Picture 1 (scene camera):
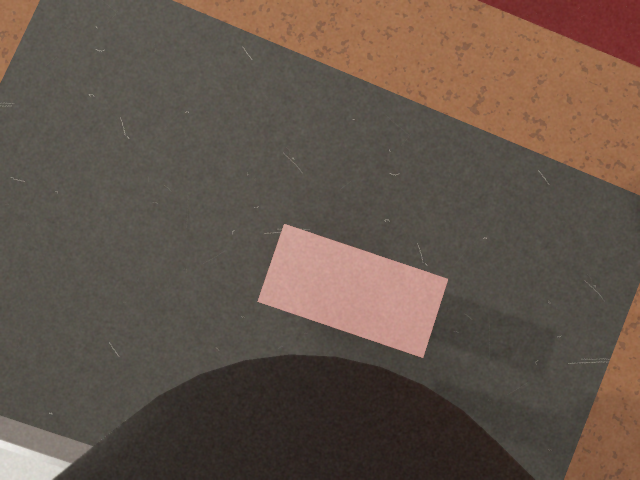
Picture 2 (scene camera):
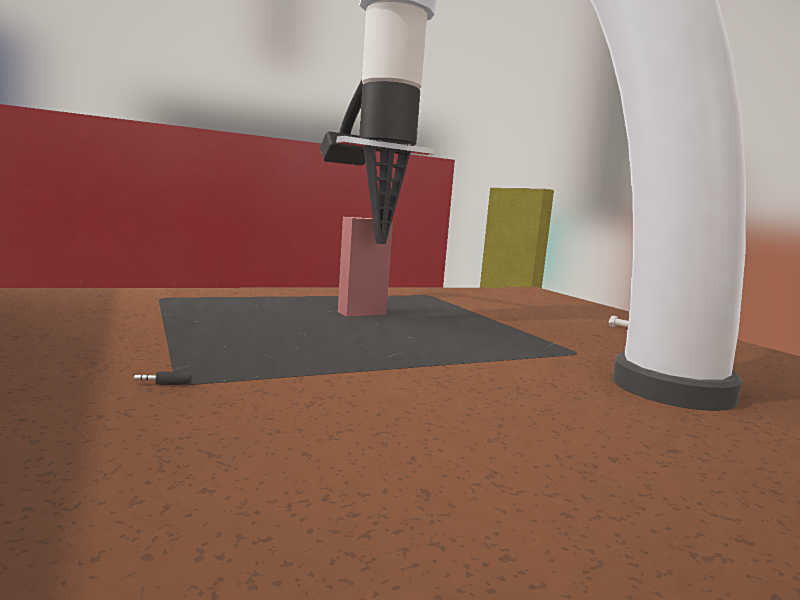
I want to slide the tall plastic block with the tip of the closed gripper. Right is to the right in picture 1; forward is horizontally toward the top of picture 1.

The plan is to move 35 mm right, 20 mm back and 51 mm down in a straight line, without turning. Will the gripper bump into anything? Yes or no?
No
